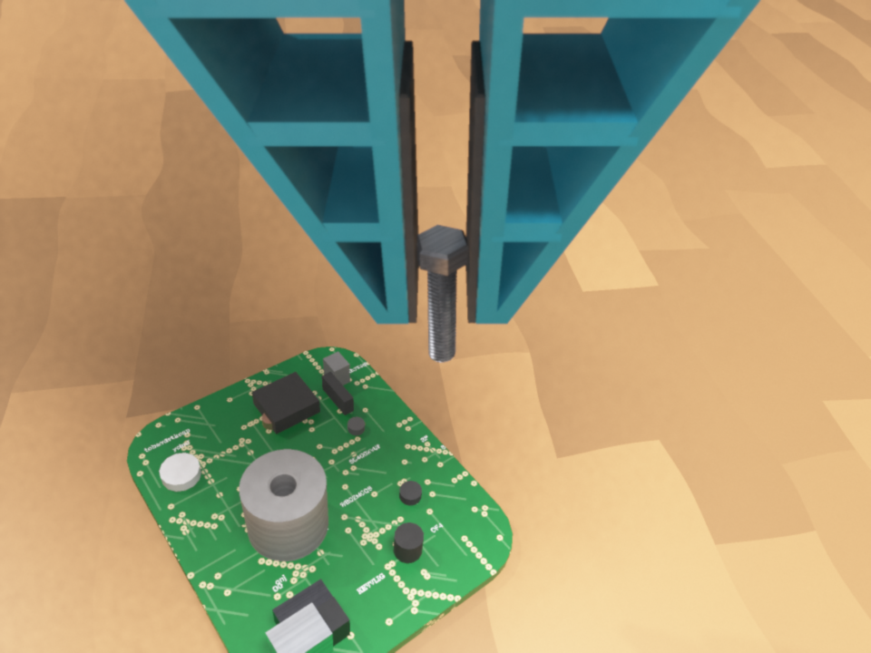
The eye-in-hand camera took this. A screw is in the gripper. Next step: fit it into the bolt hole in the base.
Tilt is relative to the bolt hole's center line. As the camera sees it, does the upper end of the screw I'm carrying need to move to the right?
Yes

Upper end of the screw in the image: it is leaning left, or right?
left

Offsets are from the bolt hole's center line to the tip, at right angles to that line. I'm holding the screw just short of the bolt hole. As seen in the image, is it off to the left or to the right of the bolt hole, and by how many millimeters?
To the right, 25.0 mm

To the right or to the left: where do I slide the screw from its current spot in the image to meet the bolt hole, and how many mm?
To the left, 25.0 mm
